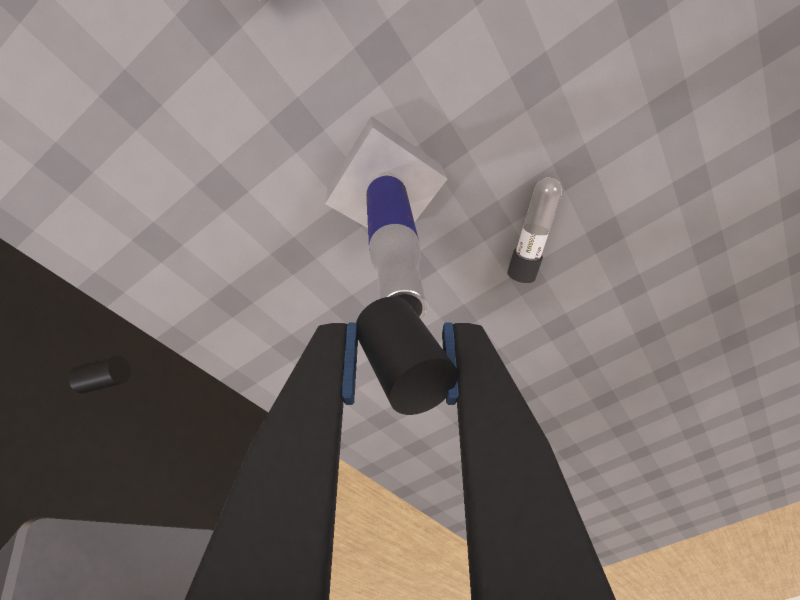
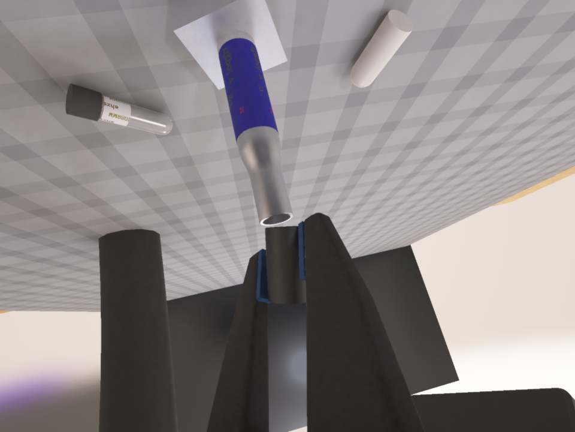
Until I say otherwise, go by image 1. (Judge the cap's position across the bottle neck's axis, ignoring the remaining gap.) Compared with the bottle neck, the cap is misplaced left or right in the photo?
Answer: Left
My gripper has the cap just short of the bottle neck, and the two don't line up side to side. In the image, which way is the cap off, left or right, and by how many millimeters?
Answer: Left, 5.1 mm
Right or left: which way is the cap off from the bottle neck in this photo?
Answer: It's off to the left.
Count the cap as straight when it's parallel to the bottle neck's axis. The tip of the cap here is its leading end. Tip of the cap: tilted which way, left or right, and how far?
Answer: 18° to the left
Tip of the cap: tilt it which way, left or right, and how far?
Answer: 18° to the right
